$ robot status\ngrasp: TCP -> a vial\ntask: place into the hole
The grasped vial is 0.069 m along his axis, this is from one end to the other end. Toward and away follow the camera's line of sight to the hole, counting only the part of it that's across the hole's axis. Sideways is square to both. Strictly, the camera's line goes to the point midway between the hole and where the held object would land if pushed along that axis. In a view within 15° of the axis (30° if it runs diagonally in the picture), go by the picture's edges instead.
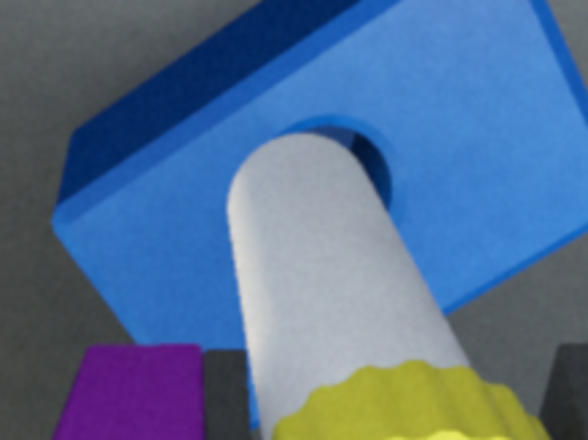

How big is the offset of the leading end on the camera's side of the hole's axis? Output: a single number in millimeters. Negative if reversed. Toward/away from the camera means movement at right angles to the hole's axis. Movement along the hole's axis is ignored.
5.3
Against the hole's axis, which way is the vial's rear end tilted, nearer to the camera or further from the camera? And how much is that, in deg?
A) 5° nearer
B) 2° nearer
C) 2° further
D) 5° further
B
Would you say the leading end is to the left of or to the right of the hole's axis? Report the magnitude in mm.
left, 2.9 mm
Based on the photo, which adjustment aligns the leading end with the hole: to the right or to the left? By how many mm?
right, 2.9 mm
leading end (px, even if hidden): (299, 205)
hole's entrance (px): (327, 198)
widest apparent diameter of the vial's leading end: 130 px
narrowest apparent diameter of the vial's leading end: 125 px
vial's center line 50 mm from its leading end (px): (372, 424)
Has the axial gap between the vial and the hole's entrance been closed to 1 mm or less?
no
